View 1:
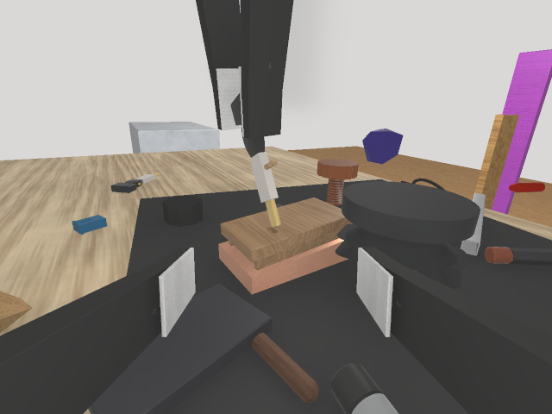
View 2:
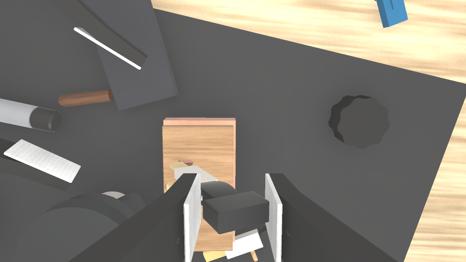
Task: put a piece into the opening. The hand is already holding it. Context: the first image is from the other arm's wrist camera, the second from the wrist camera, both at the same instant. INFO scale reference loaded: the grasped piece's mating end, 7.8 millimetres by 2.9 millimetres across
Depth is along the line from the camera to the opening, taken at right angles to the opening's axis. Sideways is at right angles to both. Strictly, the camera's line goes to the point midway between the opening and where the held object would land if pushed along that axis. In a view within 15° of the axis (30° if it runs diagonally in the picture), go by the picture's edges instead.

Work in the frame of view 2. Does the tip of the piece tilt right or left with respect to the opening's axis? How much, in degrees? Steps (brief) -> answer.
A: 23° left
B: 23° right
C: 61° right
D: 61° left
Tip at (176, 164)
50 mm back along its center line: (216, 194)
If it were straight, that would be at (157, 197)
The difference has a component of 51.4 px right
At about 2.59 px/mm, that's 51.4 / 2.59 = 19.8 mm
Its back end leans asin(19.8 / 50) = 23° that way, so its tip points left
=> A

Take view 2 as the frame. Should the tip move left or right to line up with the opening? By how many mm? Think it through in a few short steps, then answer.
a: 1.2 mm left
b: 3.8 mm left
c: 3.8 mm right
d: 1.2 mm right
Tip at (176, 164), opening at (185, 162)
Gap along the axis ≈ 4.4 mm
Pushed straight in, it lands at (177, 162)
Its miss has a component of 6.9 px left
Scale that way ≈ 1.82 px/mm
Offset = 6.9 / 1.82 = 3.8 mm
=> c

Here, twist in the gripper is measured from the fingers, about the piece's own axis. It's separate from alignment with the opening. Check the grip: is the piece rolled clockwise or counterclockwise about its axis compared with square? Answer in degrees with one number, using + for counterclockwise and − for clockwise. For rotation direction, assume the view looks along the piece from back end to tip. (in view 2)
0
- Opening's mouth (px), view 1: (272, 230)
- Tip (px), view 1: (276, 225)
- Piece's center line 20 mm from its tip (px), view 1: (266, 190)
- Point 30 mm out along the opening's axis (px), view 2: (177, 178)
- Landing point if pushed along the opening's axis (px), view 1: (276, 232)

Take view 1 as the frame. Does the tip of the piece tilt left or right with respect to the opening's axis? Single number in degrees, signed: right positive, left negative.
12

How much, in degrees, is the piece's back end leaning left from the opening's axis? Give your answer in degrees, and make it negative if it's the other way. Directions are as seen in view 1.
12
